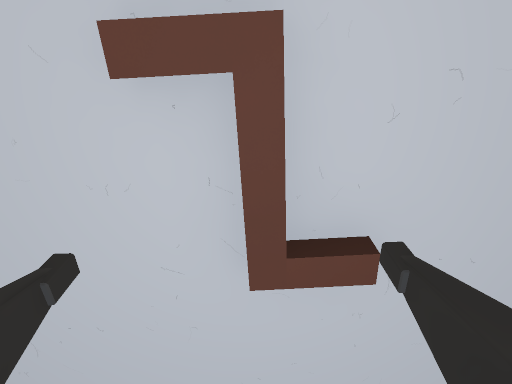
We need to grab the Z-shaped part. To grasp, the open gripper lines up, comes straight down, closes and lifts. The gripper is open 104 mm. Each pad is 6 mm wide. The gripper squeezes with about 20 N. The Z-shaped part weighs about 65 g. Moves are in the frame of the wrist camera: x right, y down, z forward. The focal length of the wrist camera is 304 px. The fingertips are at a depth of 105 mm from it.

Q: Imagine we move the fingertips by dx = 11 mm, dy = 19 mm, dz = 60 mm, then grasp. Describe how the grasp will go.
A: A finger hits the Z-shaped part on the way in.
